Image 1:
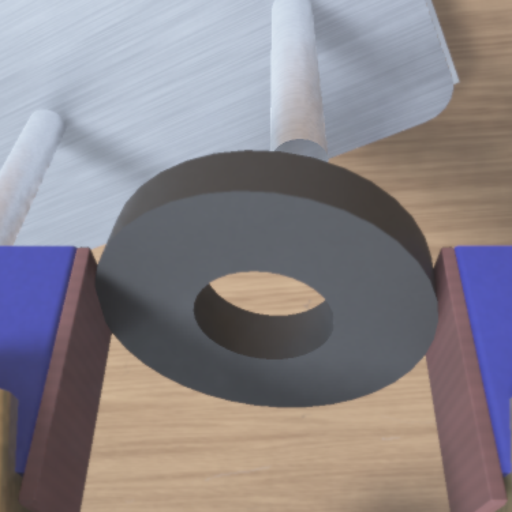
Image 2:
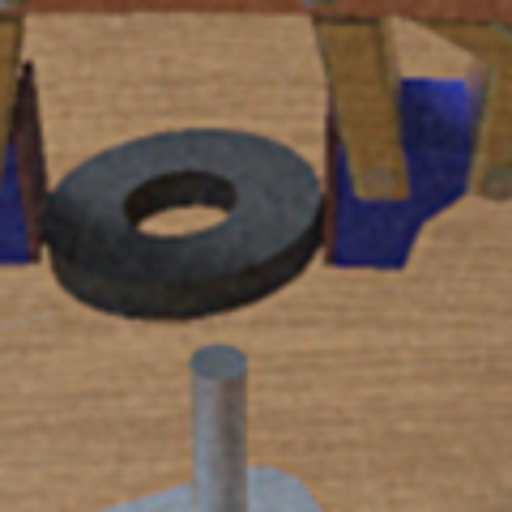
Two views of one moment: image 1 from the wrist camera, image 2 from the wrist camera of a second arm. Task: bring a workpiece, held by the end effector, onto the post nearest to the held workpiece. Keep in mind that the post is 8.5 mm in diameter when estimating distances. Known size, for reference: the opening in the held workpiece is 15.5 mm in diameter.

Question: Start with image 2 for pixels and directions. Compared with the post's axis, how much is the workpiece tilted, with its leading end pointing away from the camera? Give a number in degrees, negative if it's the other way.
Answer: 0

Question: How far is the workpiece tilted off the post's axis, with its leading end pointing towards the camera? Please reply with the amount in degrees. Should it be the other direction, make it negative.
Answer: 0
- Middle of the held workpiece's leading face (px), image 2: [186, 239]
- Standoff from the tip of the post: 21.2 mm

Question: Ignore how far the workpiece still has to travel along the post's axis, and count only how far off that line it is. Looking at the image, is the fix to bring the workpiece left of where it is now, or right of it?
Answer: The fix is to bring it right.

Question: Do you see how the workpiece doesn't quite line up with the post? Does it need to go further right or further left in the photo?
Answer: It needs to go further right.
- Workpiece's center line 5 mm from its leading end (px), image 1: [264, 308]
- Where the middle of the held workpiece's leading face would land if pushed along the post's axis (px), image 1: [270, 163]
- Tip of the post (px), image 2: [218, 361]
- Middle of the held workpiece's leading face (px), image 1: [269, 274]
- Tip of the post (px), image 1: [299, 162]
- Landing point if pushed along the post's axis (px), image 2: [189, 362]
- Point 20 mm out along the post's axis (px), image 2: [216, 247]
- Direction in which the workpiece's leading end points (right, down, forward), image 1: [0.10, -0.65, 0.75]

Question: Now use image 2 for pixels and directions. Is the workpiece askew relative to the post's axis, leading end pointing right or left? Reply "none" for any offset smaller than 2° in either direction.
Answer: Right

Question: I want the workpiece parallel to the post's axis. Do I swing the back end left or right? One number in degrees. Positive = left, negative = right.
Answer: -6
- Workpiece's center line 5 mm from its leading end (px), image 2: [181, 209]

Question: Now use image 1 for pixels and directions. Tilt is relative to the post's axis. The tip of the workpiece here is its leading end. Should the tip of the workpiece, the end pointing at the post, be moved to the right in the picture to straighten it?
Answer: No

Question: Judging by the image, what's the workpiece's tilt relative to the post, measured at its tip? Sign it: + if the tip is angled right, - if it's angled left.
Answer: 6°
